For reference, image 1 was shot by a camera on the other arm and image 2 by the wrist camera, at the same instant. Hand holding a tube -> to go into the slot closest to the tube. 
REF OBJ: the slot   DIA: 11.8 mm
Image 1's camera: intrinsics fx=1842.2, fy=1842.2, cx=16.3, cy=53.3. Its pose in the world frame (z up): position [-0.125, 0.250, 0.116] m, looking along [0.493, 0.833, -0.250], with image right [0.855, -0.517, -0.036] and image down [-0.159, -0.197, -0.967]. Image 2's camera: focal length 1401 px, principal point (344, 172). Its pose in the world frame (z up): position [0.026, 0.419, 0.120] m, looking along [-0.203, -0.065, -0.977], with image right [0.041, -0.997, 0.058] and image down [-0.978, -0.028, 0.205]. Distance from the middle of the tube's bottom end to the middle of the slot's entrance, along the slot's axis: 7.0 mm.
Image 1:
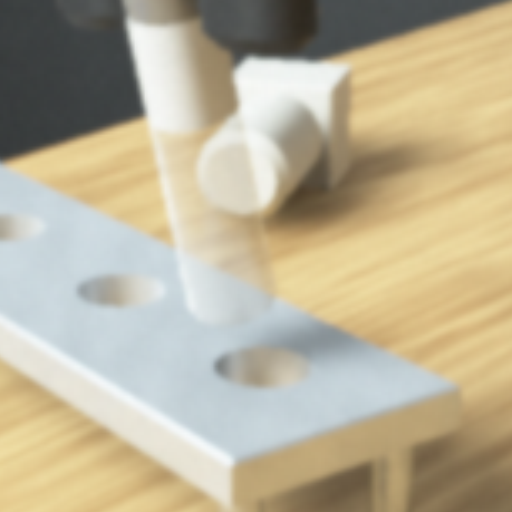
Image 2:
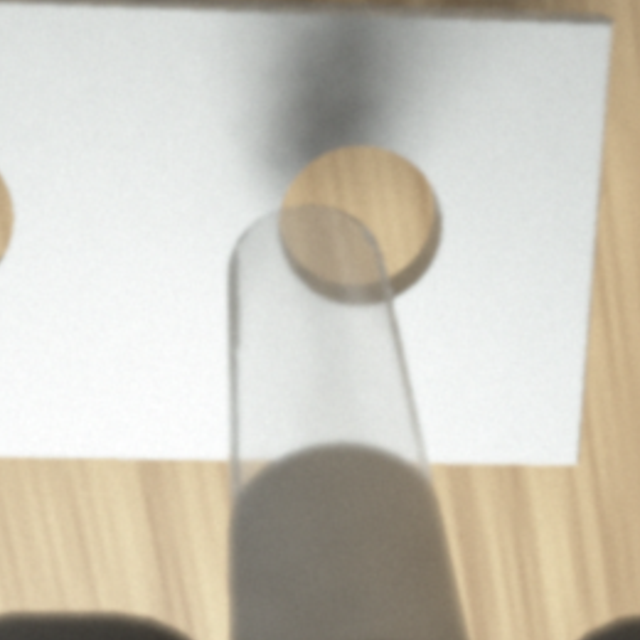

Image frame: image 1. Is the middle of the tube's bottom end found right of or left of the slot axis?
left
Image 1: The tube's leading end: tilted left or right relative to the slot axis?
right
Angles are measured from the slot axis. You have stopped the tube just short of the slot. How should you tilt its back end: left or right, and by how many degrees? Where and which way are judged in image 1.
Right, 9°
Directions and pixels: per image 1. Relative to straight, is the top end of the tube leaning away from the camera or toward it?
It leans 10 degrees toward the camera.
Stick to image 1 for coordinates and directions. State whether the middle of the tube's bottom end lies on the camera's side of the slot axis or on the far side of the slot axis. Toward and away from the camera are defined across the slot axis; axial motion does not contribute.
far side
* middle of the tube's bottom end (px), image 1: (233, 303)
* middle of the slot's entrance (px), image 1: (263, 366)
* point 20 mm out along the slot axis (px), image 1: (262, 208)
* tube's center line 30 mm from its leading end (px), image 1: (188, 81)
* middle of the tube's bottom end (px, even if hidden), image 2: (305, 268)
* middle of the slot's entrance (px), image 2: (360, 227)
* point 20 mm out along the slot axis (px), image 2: (385, 312)
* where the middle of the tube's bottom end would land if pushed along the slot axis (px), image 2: (302, 241)
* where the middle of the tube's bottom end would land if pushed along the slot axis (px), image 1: (234, 357)
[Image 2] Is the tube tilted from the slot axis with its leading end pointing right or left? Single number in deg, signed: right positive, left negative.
-1
